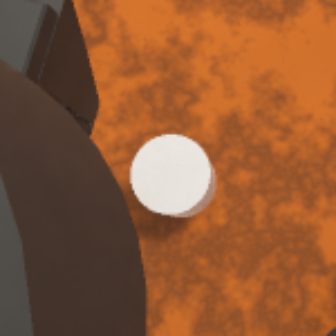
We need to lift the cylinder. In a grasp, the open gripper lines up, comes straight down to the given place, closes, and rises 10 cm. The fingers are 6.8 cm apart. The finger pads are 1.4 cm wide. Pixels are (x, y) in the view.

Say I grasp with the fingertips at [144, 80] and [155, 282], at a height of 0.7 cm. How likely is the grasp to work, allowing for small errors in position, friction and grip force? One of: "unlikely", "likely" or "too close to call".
too close to call
